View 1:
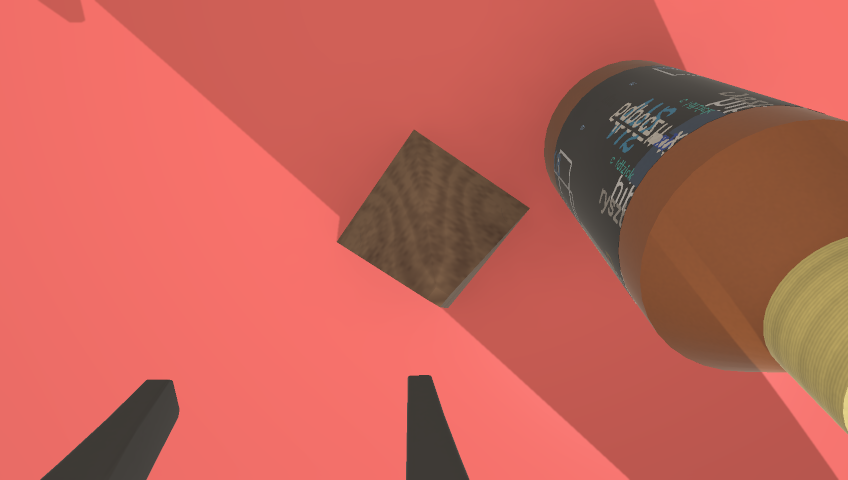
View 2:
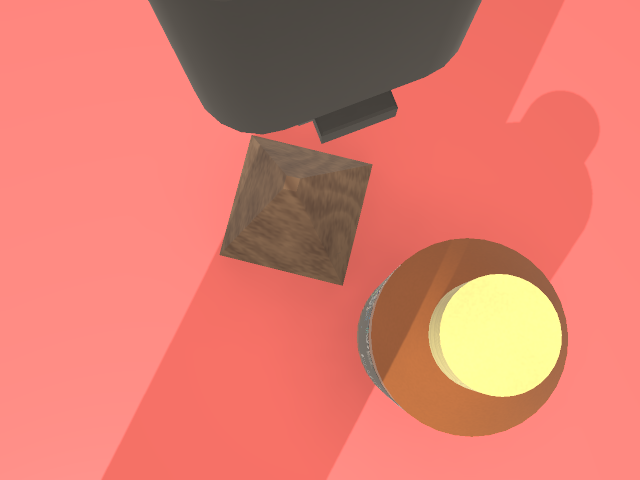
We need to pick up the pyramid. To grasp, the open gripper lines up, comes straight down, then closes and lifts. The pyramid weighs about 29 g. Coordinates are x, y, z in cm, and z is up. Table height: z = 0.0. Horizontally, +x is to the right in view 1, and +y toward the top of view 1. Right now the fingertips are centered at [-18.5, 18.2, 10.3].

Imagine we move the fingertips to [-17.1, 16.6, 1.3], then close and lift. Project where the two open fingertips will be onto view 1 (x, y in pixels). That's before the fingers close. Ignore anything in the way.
[325, 259] and [449, 257]

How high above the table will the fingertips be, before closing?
1.3 cm

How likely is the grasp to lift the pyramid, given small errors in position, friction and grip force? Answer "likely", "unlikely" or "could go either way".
unlikely
